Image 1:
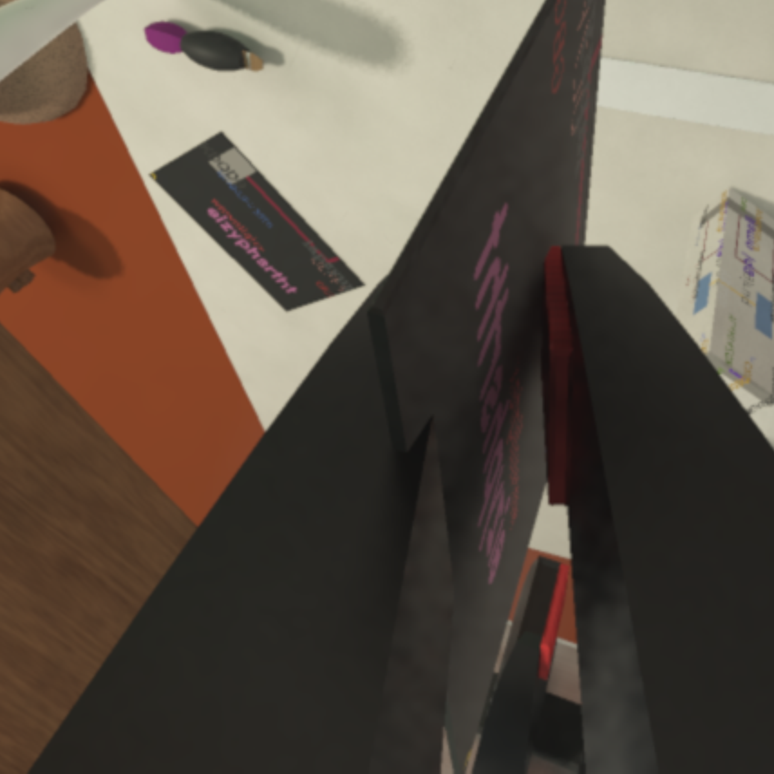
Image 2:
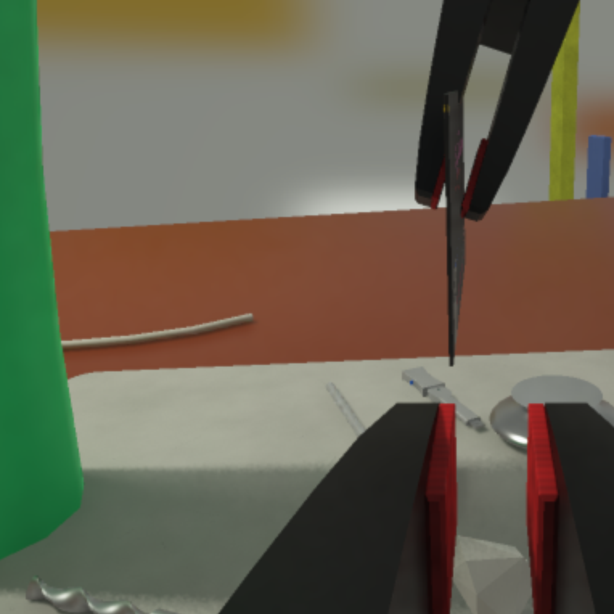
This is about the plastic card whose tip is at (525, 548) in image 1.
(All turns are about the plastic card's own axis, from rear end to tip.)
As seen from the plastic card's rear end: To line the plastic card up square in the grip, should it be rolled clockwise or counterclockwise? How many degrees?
17° counterclockwise
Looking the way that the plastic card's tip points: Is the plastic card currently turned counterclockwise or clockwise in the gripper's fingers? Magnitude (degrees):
17° clockwise
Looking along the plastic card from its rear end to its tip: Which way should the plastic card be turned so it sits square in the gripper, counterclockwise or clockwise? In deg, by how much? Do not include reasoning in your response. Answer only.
17° counterclockwise
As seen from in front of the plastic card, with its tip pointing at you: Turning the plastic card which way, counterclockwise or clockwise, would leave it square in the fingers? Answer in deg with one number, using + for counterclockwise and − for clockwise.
-17
